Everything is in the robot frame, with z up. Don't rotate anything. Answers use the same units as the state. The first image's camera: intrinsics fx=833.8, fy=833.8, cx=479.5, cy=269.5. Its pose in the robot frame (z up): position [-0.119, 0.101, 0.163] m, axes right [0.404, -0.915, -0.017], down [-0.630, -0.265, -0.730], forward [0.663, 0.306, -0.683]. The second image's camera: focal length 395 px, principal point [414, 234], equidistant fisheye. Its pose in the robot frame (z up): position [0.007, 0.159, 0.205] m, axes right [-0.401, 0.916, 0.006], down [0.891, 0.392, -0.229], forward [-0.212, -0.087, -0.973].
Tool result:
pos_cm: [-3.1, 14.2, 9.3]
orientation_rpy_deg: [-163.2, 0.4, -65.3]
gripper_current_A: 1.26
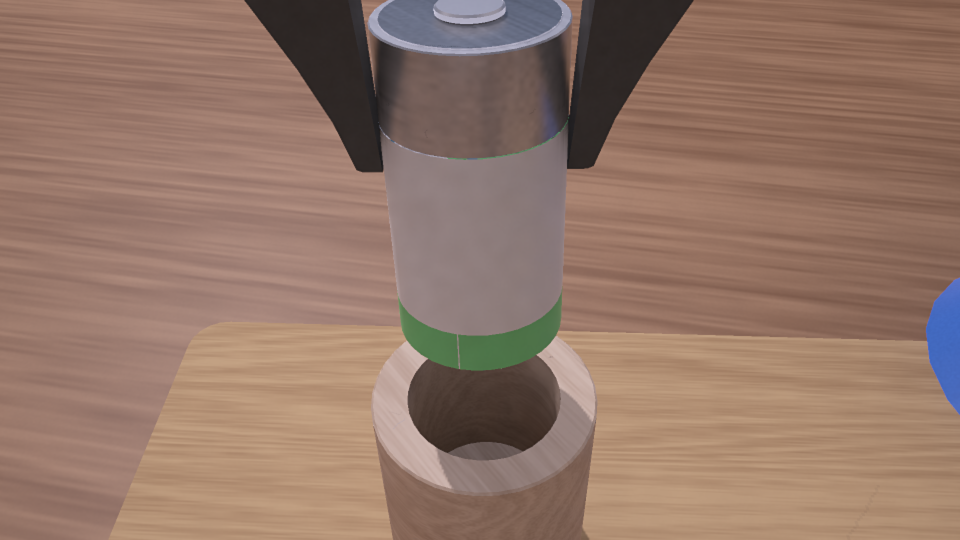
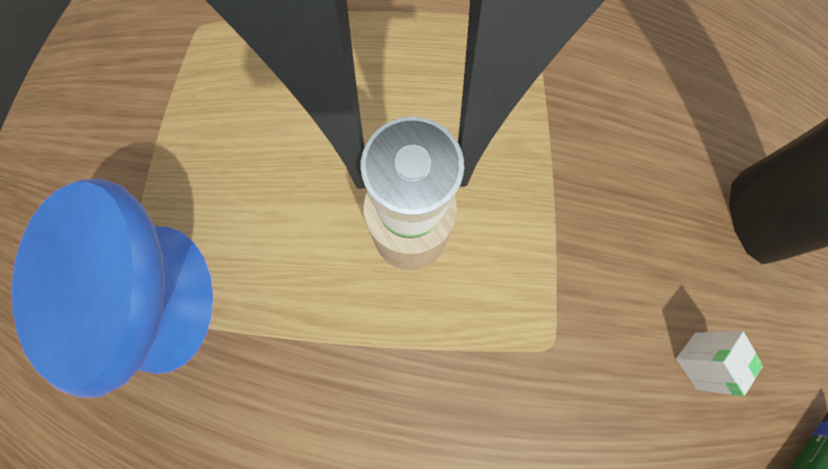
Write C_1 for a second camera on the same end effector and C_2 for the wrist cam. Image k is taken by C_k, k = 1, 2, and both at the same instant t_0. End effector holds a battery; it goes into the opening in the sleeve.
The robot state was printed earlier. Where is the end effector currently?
[-3.1, 14.2, 9.3]

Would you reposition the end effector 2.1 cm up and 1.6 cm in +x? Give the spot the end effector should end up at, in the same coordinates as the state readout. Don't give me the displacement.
[-1.5, 14.2, 11.4]

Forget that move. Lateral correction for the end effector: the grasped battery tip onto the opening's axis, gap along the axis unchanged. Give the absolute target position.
[-3.4, 14.0, 9.3]
